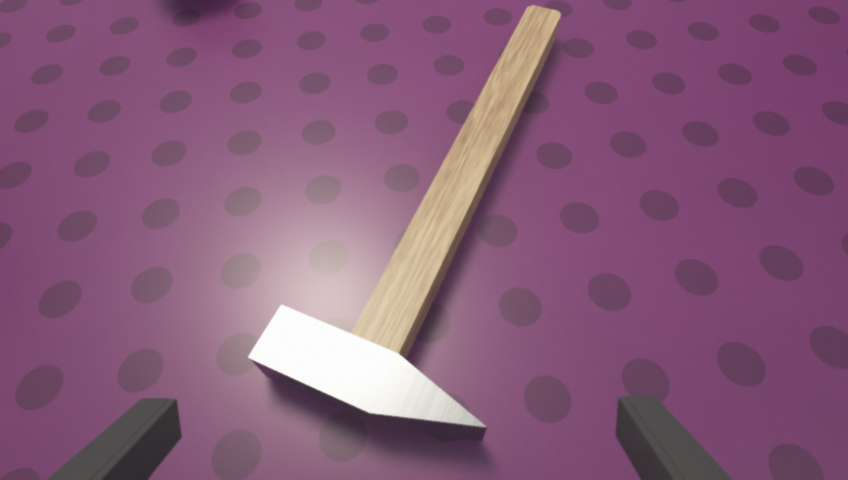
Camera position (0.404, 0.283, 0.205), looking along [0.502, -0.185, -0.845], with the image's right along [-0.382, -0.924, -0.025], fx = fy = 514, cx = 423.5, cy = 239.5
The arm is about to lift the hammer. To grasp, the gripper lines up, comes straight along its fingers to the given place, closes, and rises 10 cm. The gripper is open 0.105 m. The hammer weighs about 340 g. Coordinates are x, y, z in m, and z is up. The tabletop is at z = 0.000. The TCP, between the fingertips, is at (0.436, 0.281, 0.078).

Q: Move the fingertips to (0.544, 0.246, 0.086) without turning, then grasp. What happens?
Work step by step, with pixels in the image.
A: Open fingertips: (226, 76) and (530, 71)
Their height above the table: 0.086 m
Way in: clear.
Between the pads: nothing. They close 0.084 m to the side of it.
Answer: The fingers miss it, and close on air.
